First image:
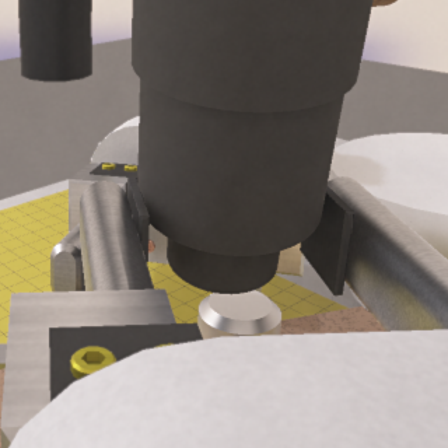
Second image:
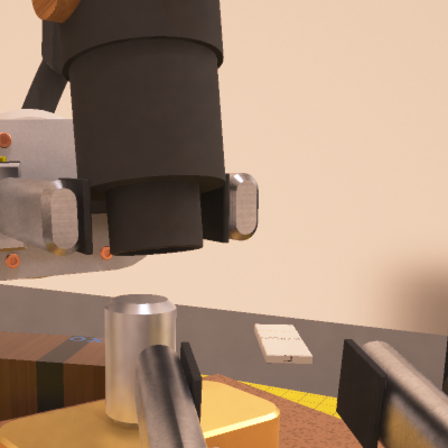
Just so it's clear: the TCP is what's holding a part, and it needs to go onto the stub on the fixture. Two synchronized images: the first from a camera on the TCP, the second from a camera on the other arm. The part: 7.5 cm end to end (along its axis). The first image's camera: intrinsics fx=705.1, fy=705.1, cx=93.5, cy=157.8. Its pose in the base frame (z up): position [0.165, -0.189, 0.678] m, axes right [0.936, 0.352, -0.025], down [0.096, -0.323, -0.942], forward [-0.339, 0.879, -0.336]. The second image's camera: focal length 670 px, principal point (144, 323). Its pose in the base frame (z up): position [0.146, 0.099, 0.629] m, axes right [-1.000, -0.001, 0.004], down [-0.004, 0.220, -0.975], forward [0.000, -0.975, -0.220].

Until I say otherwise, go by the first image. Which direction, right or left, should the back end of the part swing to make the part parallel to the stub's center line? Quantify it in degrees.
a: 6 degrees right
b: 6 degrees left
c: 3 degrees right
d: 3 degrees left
d

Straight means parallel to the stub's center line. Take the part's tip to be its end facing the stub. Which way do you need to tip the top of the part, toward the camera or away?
away

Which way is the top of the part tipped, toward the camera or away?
toward

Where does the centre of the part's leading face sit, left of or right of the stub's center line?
Left

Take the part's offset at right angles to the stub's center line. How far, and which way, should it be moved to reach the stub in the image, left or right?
4.2 mm right

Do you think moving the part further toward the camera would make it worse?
Yes
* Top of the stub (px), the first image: (240, 303)
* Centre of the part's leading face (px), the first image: (221, 258)
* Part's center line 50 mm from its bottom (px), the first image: (245, 23)
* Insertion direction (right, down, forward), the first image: [0.03, 0.94, 0.34]
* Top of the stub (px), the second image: (140, 298)
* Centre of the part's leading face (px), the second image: (156, 251)
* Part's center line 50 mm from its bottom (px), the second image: (140, 38)
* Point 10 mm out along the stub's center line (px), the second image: (140, 256)
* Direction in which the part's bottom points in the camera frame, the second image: [0.08, 1.00, 0.04]
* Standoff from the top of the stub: 11.1 mm
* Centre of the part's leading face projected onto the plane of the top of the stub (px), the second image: (156, 297)
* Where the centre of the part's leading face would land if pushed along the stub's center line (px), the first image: (219, 305)
